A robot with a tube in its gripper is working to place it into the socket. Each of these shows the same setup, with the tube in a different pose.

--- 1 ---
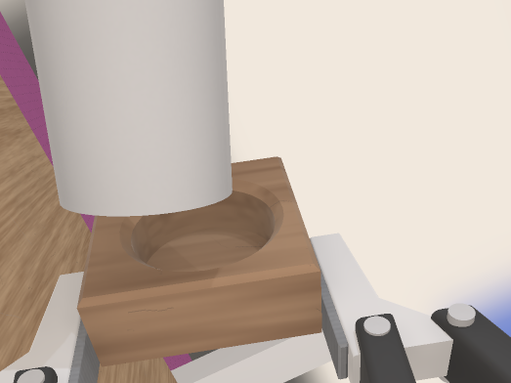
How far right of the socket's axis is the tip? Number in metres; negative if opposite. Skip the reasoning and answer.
-0.009

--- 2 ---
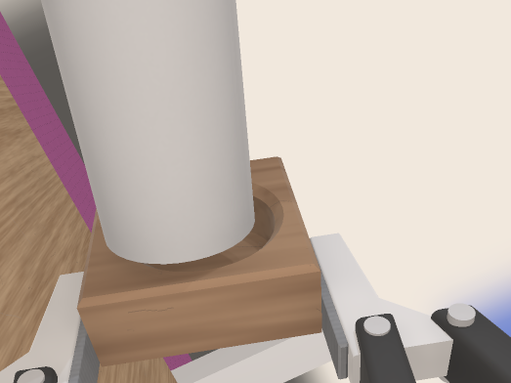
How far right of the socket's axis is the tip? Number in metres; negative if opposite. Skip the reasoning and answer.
-0.005

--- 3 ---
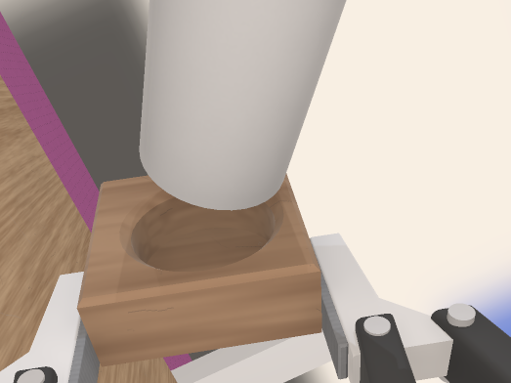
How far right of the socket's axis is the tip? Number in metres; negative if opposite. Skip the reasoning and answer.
+0.005

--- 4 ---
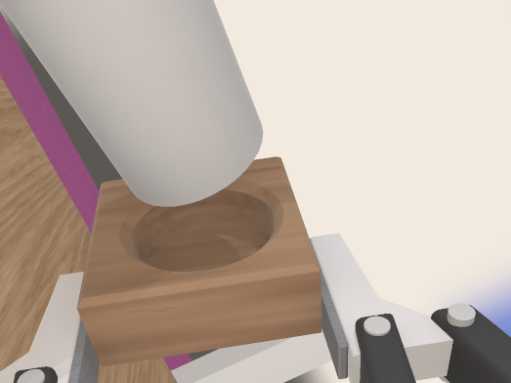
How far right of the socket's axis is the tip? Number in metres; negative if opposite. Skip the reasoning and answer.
+0.001

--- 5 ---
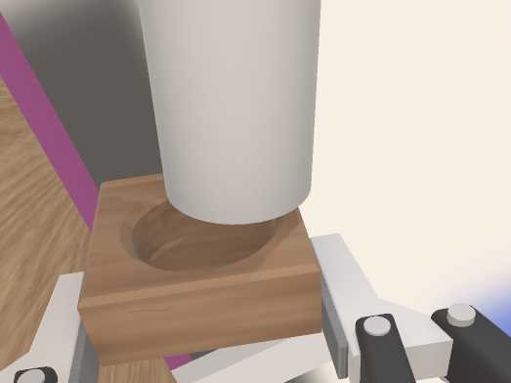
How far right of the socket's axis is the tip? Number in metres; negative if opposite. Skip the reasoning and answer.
+0.009

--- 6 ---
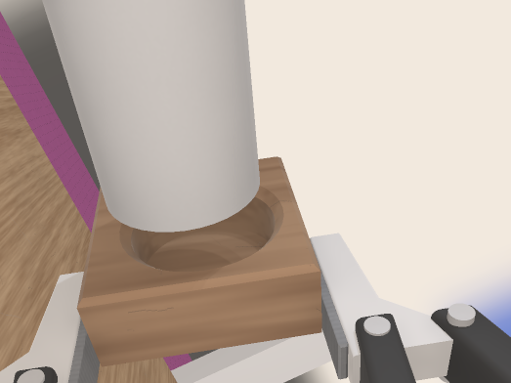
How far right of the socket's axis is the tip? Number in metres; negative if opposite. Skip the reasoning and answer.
-0.002

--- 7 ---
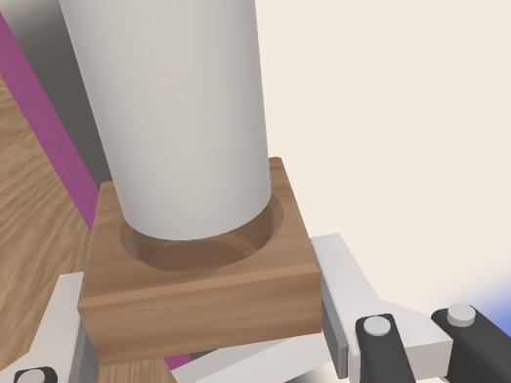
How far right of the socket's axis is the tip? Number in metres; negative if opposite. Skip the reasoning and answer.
0.000

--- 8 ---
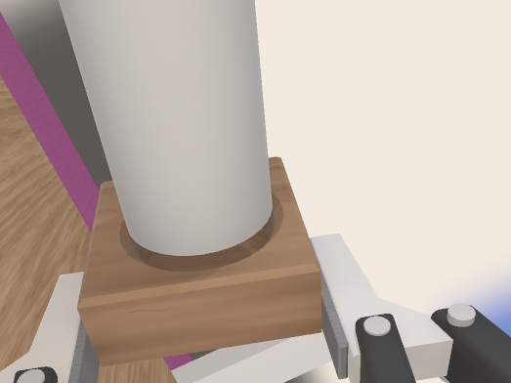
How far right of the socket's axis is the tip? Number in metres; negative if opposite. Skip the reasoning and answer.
0.000
